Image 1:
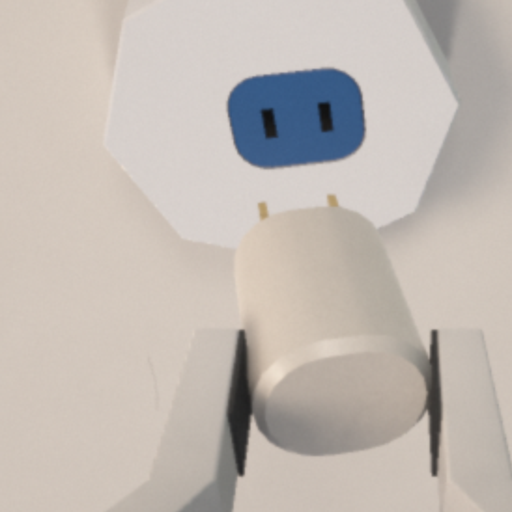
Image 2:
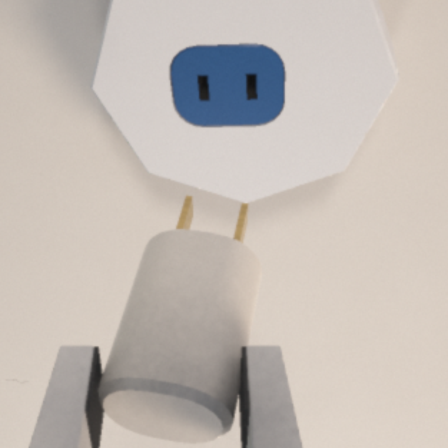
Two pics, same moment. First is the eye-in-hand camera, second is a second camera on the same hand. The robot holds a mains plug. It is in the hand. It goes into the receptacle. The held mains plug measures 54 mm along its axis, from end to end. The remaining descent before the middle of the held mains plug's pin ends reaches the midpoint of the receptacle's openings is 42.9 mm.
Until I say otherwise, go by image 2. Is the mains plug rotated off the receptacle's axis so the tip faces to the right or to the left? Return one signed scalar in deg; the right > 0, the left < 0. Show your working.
Tip at [217, 208]
50 mm back along its center line: [167, 398]
If it were straight, that would be at [197, 388]
The difference has a component of 28.6 px to the left
At about 5.48 px/mm, that's 28.6 / 5.48 = 5.2 mm
Its back end leans asin(5.2 / 50) = 6° that way, so its tip points to the right
Answer: 6
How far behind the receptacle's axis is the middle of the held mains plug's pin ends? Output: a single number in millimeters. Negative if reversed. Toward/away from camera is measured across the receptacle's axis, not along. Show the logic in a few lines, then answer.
Image 2: tip at [217, 208], receptacle at [227, 87]
Image 1: tip at [297, 212], receptacle at [297, 120]
Let g be the gap along the axis, d the offset away from image 2's camera, and s the offset to the right in image 2
s ≈ 0.9 mm
In image 2 it looks 26.5 mm out along the axis: 0.51 g + 0.86 d = 26.5
In image 1 it looks 16.8 mm out along the axis: 0.5 g - 0.87 d - 0.05 s = 16.8
Solving: g = 43.0 mm, d = 5.3 mm
Answer: 5.3
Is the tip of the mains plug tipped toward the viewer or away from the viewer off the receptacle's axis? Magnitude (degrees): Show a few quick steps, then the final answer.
If it were straight, the mains plug would be seen about 40° from end-on
It's seen about 47° from end-on
Its back end leans 47 - 40 = 7° away from the viewer, so its tip points toward the viewer
Answer: Toward, 7°
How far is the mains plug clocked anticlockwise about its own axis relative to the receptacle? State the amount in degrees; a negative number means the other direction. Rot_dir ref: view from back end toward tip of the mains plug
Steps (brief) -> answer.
Across its tip, its midline runs from [186, 204] to [248, 212]
Matched to the receptacle, that would run from [187, 205] to [248, 210]
So it's rolled about 4° clockwise
Answer: -4
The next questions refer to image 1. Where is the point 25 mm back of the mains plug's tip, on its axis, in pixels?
[316, 287]
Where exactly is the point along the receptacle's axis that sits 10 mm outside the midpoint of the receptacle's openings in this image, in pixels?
[298, 143]
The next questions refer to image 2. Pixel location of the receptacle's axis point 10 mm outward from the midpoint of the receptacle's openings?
[225, 108]
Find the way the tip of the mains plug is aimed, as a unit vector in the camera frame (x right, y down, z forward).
[0.20, -0.78, 0.60]
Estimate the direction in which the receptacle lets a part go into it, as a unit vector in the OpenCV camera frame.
[0.09, -0.73, 0.68]
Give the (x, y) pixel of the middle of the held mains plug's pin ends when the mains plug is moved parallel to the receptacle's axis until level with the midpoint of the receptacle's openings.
[228, 104]
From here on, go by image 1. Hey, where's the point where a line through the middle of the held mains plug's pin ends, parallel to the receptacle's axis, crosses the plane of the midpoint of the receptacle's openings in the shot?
[293, 100]
